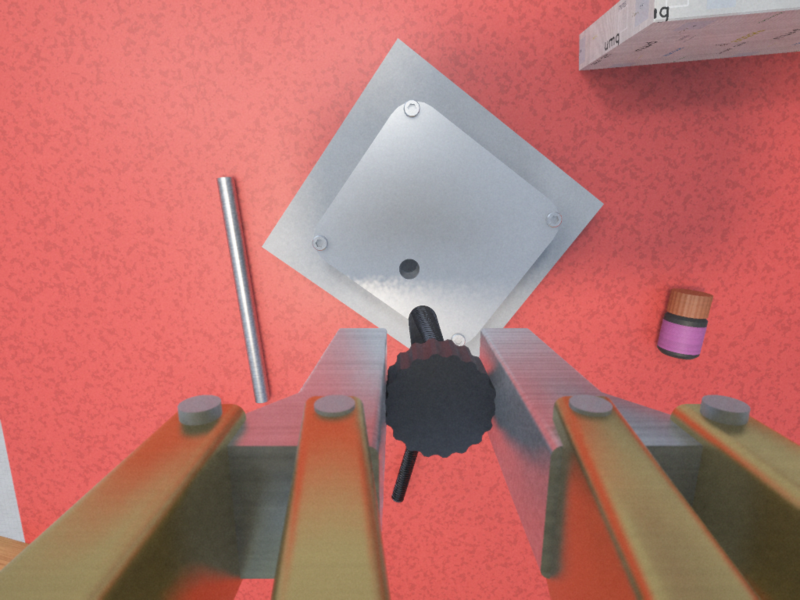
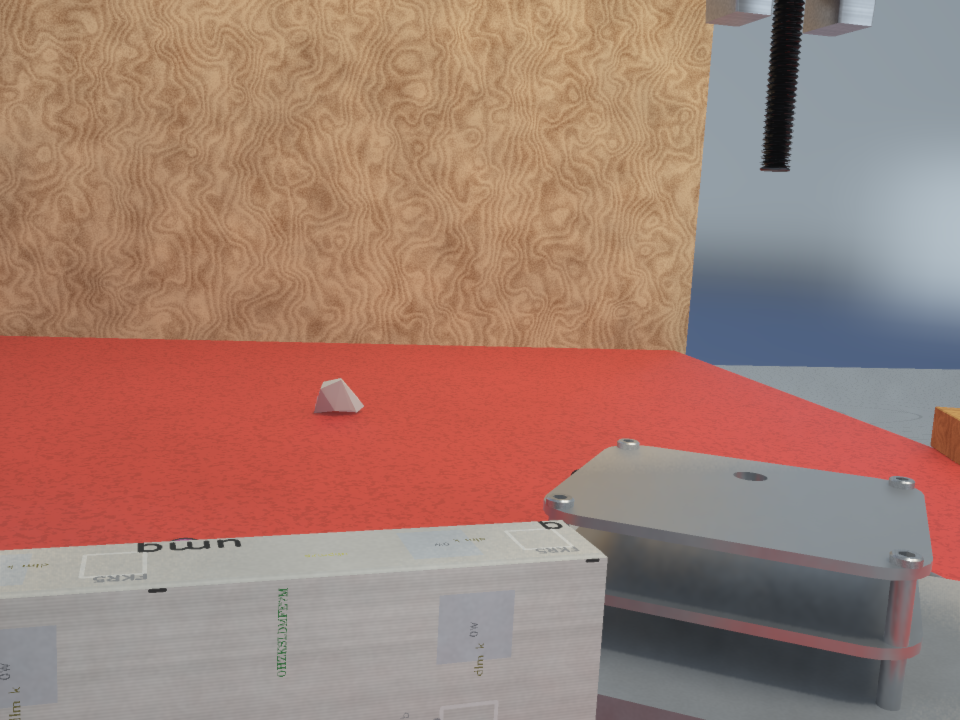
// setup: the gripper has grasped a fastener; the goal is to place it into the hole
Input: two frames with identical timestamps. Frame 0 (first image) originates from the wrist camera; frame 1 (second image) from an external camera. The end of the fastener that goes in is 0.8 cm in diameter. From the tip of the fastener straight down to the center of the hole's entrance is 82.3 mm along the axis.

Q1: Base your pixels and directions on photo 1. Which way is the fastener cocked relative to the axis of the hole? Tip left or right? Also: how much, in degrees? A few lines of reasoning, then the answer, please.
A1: Tip at (422, 318)
50 mm back along its center line: (438, 398)
If it were straight, that would be at (437, 394)
The difference has a component of 1.0 px right
At about 5.74 px/mm, that's 1.0 / 5.74 = 0.2 mm
Its back end leans asin(0.2 / 50) = 0° that way
Final answer: 0°
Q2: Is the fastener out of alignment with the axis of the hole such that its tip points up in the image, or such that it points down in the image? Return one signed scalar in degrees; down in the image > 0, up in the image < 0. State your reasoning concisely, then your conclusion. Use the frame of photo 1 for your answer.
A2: Tip at (422, 318)
50 mm back along its center line: (438, 398)
If it were straight, that would be at (437, 394)
The difference has a component of 3.9 px down in the image
At about 5.3 px/mm, that's 3.9 / 5.3 = 0.7 mm
Its back end leans asin(0.7 / 50) = 1° that way, so its tip points up in the image
Final answer: -1
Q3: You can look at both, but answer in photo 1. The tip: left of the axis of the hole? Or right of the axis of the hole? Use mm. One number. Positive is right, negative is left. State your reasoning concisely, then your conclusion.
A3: Tip at (422, 318), hole at (409, 269)
Gap along the axis ≈ 82.3 mm
Pushed straight in, it lands at (412, 269)
Its miss has a component of 3.3 px right
Scale that way ≈ 2.25 px/mm
Offset = 3.3 / 2.25 = 1.5 mm
Final answer: 1.5
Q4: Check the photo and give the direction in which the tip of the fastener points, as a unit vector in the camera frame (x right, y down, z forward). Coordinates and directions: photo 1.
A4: [0.00, -0.26, 0.96]
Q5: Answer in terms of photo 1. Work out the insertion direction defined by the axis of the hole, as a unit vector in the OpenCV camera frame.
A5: [0.00, -0.25, 0.97]
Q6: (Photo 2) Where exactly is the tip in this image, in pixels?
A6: (774, 171)
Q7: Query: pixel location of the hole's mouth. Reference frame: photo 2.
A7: (750, 476)
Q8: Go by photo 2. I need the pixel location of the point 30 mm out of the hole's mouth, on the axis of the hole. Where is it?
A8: (760, 368)
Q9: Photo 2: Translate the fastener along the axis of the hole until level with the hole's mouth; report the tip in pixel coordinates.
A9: (745, 476)
